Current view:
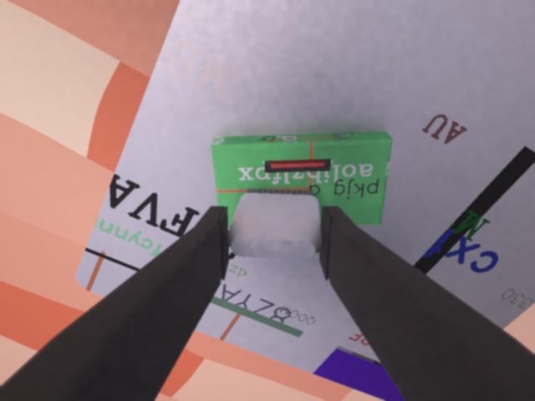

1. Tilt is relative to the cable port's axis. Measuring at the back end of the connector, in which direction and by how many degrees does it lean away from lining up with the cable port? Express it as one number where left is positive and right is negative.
+4°

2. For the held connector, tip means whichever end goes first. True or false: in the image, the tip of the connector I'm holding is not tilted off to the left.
True

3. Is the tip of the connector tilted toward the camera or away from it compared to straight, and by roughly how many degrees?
Away from the camera, 4°

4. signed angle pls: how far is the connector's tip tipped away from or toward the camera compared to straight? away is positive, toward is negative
+4°

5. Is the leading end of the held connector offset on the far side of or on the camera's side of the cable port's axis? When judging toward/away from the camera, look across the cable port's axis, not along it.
far side

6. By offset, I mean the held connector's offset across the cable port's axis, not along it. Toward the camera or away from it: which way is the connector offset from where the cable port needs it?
Away

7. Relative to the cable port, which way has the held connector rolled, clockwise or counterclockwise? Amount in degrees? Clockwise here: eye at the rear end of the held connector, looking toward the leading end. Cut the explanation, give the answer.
clockwise, 2°

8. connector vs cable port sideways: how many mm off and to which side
10.5 mm, left

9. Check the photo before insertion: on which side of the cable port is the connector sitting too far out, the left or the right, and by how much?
The left, 10.5 mm
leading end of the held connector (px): (279,195)
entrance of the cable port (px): (297,165)
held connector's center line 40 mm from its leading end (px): (274,235)
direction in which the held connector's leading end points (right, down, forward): [0.09, -0.42, 0.91]
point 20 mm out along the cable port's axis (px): (300,183)
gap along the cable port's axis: 6.9 mm
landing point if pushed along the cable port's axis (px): (279,189)
